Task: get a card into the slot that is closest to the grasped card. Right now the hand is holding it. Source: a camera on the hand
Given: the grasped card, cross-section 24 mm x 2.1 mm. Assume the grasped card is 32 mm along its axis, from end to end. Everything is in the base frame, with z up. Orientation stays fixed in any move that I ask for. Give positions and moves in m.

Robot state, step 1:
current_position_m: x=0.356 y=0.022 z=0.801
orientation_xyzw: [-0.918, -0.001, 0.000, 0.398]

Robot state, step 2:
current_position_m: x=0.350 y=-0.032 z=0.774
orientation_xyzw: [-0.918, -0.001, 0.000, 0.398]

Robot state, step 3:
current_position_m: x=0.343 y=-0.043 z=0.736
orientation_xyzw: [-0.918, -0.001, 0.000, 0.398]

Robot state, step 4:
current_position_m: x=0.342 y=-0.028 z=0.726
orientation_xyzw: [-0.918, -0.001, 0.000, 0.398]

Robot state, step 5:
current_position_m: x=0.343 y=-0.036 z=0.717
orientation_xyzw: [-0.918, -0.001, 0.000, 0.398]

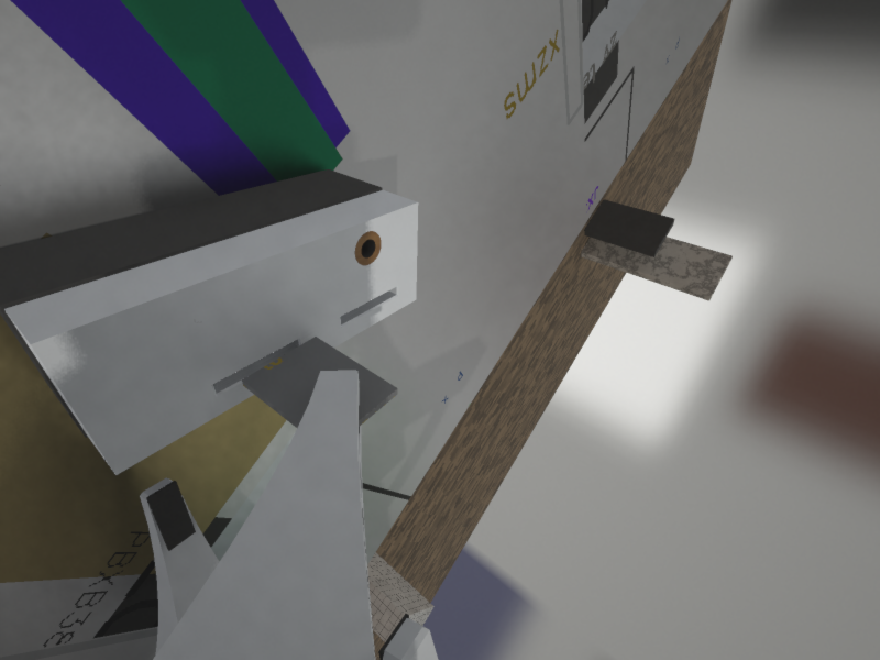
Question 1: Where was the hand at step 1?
x=0.356 y=0.022 z=0.801
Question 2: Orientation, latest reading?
[-0.918, -0.001, 0.000, 0.398]
